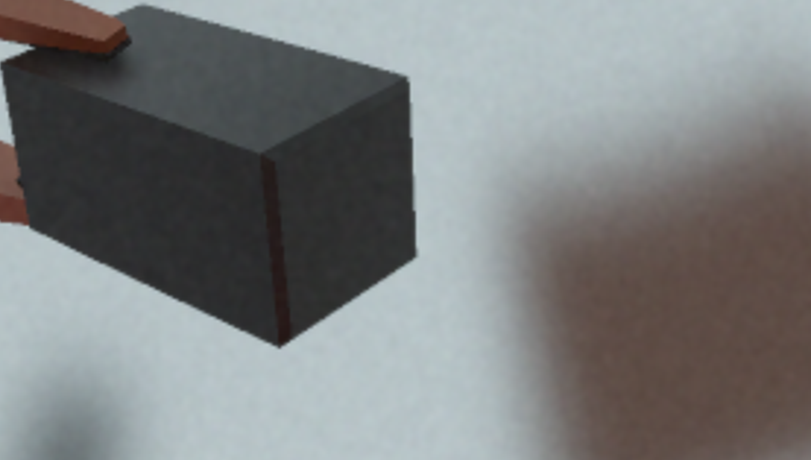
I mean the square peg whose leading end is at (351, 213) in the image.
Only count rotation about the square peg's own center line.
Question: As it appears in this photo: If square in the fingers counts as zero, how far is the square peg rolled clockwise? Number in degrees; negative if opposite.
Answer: +11
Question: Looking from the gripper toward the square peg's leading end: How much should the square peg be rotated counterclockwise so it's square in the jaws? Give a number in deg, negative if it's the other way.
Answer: -11
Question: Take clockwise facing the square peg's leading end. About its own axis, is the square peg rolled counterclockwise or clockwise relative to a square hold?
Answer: clockwise
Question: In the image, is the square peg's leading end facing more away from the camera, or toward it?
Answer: toward
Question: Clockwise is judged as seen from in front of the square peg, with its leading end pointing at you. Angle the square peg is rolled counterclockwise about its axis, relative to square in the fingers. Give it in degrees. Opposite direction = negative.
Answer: -11
